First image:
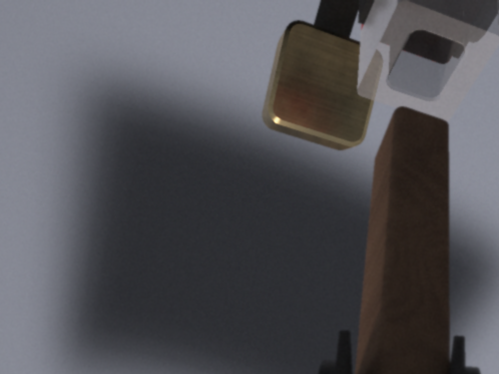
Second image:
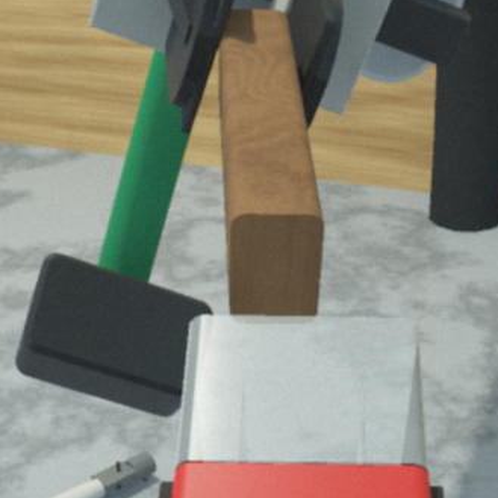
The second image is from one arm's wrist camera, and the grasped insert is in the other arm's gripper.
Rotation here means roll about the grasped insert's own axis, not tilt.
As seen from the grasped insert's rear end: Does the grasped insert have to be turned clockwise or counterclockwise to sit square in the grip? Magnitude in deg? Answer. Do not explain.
Counterclockwise, 18 degrees

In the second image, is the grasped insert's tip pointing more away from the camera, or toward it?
Toward

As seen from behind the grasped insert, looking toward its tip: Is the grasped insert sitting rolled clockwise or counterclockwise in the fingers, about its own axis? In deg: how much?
Clockwise, 18 degrees

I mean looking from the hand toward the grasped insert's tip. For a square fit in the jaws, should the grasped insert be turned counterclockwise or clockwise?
Counterclockwise

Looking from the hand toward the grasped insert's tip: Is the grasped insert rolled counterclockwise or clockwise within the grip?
Clockwise
